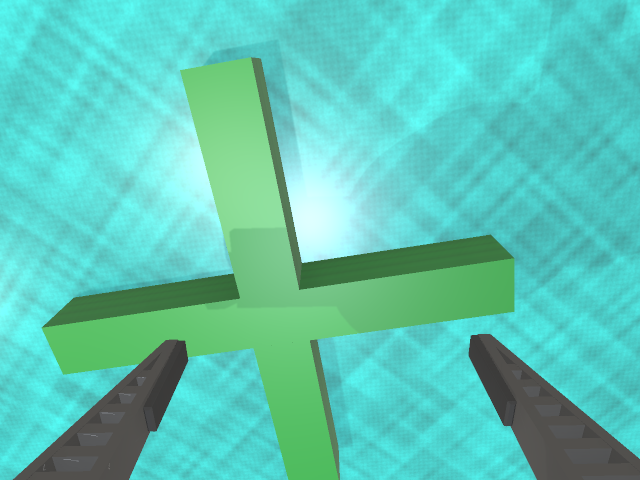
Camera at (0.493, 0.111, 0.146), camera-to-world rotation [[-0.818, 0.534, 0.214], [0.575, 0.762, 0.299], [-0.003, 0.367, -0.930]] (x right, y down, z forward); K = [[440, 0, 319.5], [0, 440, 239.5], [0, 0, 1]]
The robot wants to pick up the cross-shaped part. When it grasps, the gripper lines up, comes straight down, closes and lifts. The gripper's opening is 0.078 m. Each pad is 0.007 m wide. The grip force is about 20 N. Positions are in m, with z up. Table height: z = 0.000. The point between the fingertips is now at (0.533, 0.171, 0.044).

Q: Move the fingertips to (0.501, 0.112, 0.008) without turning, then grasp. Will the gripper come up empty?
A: No

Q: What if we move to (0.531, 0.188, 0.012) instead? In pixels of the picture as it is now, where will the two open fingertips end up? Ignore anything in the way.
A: (248, 326) and (468, 322)

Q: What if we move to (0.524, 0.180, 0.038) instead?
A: (236, 343) and (506, 338)

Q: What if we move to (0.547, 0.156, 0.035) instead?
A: (126, 320) and (392, 315)

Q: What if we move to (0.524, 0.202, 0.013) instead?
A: (287, 346) and (505, 342)
